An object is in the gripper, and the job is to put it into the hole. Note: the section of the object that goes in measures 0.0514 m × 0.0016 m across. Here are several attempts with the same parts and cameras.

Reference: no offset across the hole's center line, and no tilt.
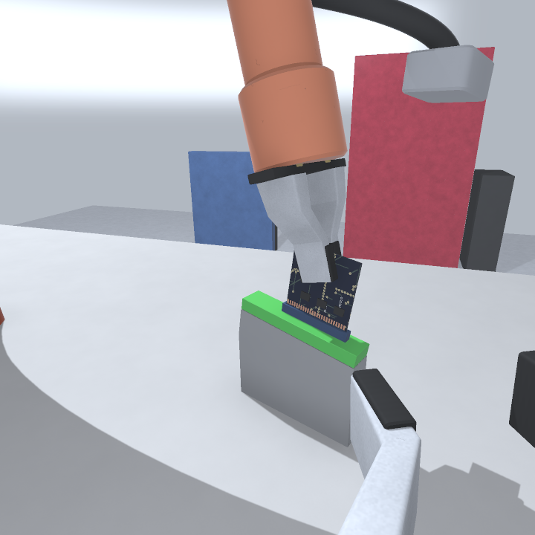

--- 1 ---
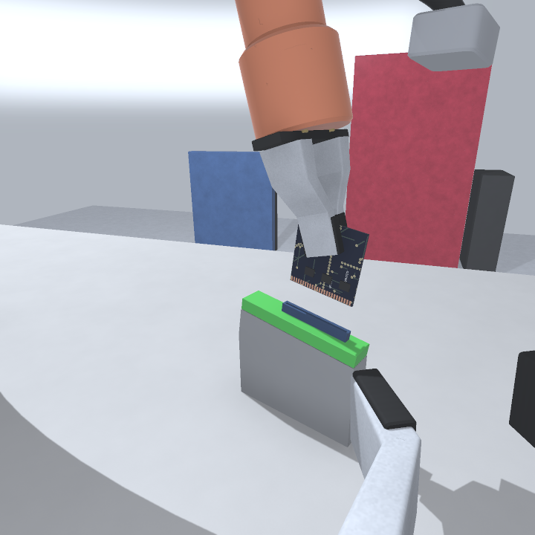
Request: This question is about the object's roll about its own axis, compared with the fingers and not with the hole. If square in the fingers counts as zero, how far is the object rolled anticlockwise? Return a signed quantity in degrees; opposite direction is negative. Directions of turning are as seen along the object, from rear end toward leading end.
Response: -3
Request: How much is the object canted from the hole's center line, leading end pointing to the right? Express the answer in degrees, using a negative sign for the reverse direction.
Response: 0
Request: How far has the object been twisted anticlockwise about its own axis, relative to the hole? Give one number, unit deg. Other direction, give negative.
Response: 0
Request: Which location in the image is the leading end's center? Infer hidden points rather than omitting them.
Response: (320, 292)
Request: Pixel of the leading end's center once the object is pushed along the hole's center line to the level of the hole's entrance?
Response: (315, 316)

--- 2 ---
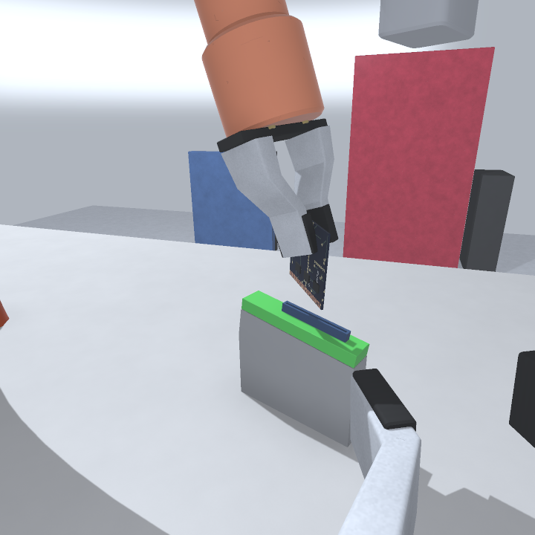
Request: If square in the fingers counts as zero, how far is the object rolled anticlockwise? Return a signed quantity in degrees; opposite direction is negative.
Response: -31
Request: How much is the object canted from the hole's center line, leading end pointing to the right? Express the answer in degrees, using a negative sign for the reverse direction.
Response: +5
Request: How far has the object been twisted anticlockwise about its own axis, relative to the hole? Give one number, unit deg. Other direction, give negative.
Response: -31
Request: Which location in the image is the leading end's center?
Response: (305, 290)
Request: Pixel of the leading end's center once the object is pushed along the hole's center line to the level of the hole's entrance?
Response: (300, 319)

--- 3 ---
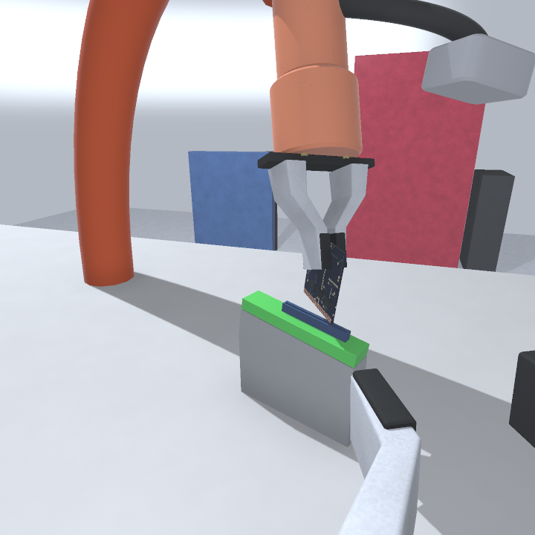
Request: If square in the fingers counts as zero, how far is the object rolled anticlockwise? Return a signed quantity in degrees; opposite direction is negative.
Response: -8
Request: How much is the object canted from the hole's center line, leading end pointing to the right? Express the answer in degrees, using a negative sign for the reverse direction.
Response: +1
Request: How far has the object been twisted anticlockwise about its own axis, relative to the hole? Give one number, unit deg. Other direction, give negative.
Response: -35
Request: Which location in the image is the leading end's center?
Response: (317, 306)
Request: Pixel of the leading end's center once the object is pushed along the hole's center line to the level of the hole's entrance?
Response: (316, 311)
